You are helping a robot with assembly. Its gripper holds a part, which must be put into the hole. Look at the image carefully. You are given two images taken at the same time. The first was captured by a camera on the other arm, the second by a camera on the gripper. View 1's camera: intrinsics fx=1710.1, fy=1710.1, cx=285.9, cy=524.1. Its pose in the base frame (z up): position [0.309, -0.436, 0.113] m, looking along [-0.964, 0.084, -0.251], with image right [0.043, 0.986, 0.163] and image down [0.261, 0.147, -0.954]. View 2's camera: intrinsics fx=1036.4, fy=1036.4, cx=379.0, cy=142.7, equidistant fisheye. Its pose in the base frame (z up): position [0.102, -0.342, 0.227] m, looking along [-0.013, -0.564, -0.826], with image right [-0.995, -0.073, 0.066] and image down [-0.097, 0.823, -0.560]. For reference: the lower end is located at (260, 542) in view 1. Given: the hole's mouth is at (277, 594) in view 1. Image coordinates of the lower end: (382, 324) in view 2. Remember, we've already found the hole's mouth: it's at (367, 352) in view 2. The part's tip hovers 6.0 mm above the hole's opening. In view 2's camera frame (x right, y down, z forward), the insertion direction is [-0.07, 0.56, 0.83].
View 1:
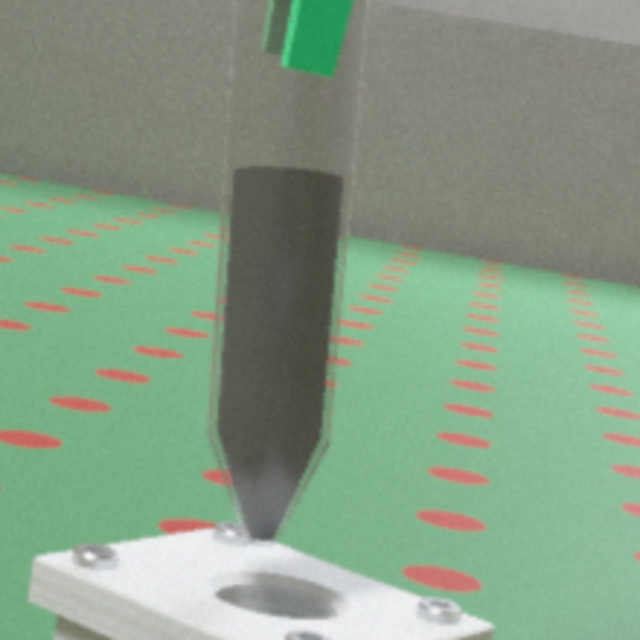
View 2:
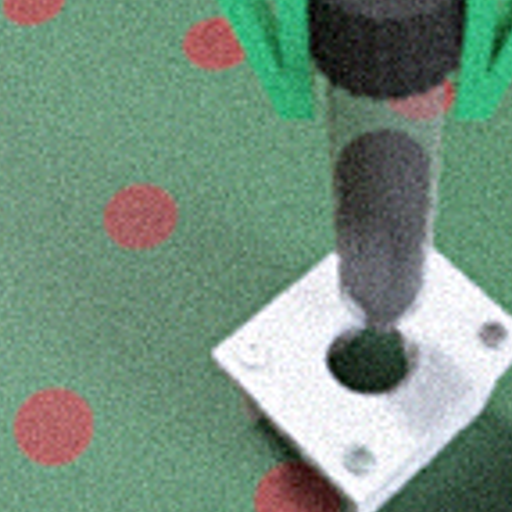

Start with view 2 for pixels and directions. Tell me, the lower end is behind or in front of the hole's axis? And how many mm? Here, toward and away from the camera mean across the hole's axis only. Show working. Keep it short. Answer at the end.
View 2: lower end at (382, 324), hole at (367, 352)
View 1: lower end at (260, 542), hole at (277, 594)
Let g be the gap along the axis, d the offset away from view 2's camera, and s the offset to the right in view 2
s ≈ 1.9 mm
In view 2 it looks 5.4 mm out along the axis: 0.39 g + 0.92 d - 0.01 s = 5.4
In view 1 it looks 6.3 mm out along the axis: 0.96 g - 0.01 d + 0.29 s = 6.3
Solving: g = 6.0 mm, d = 3.3 mm
=> Behind, 3.3 mm
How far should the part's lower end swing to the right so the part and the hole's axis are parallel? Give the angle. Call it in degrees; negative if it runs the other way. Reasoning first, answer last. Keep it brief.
Lower end at (382, 324)
50 mm back along its center line: (384, 152)
If it were straight, that would be at (406, 180)
The difference has a component of 26.4 px to the left
At about 7.03 px/mm, that's 26.4 / 7.03 = 3.8 mm
Its top leans asin(3.8 / 50) = 4° that way, so its lower end points to the right
=> -4
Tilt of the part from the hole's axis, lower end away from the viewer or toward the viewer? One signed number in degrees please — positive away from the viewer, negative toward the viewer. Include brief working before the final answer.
Lower end at (382, 324)
50 mm back along its center line: (384, 152)
If it were straight, that would be at (406, 180)
The difference has a component of 25.0 px away from the viewer
At about 5.88 px/mm, that's 25.0 / 5.88 = 4.3 mm
Its top leans asin(4.3 / 50) = 5° that way, so its lower end points toward the viewer
=> -5
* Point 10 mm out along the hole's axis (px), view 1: (290, 520)
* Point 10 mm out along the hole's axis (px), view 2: (371, 330)
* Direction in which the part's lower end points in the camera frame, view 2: [0.00, 0.64, 0.77]
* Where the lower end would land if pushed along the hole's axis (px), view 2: (380, 337)
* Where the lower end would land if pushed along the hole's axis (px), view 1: (253, 586)
